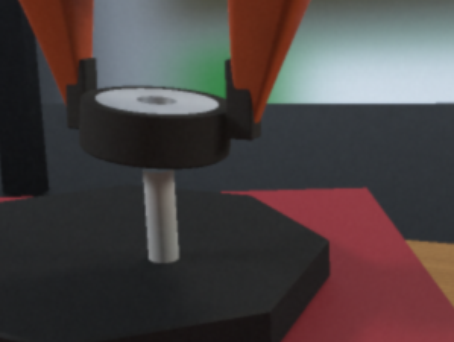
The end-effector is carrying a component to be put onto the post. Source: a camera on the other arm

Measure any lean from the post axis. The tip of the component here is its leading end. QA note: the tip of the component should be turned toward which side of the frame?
Right
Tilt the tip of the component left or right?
Right
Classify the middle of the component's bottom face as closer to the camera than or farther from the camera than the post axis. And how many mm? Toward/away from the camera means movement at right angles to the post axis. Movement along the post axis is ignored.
closer, 1.7 mm
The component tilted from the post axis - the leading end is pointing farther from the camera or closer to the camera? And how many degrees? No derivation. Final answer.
farther, 3.3 degrees
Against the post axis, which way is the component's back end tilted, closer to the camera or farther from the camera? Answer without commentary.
closer
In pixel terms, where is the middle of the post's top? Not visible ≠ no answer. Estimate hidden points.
(158, 168)
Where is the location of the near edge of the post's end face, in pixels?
(158, 172)
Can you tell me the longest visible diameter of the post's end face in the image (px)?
30 px
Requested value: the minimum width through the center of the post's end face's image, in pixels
7 px
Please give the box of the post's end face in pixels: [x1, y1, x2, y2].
[143, 165, 173, 172]
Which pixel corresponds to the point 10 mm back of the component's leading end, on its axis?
(155, 114)
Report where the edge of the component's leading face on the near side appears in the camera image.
(154, 169)
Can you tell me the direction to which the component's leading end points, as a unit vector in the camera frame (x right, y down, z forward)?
[-0.03, 0.97, 0.23]
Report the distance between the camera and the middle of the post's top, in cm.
21.6 cm
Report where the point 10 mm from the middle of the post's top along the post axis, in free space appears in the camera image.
(156, 136)
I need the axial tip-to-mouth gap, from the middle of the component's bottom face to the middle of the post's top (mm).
6.9 mm
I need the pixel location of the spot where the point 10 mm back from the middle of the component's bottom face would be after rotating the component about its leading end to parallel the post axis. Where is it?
(151, 114)
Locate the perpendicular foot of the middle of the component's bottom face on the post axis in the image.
(156, 146)
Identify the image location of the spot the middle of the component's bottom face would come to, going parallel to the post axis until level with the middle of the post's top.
(155, 170)
